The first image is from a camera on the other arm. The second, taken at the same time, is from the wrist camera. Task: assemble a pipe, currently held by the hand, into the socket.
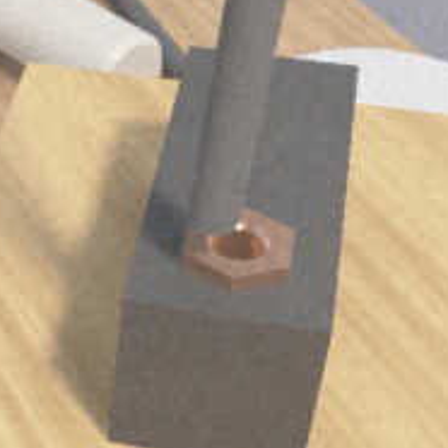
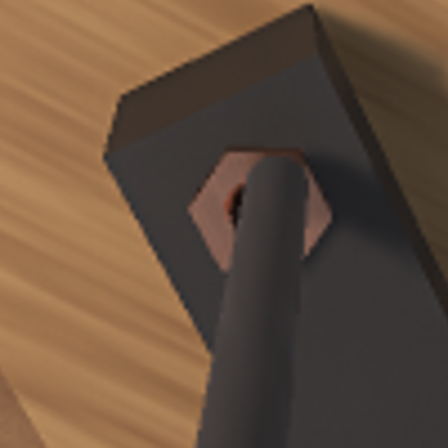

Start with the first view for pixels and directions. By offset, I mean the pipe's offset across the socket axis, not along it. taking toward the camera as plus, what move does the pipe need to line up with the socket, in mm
-4.1 mm
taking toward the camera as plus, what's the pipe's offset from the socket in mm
+4.1 mm
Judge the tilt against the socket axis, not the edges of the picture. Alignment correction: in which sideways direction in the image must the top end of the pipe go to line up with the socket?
Left
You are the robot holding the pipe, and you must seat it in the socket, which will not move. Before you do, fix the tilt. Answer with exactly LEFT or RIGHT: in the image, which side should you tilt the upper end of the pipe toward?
LEFT
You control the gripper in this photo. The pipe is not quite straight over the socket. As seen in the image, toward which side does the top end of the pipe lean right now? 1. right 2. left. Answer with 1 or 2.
1
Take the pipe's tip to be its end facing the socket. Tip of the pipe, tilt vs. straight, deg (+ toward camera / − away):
-2°
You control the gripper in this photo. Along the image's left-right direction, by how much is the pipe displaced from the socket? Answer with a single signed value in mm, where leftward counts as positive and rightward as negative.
+4.4 mm
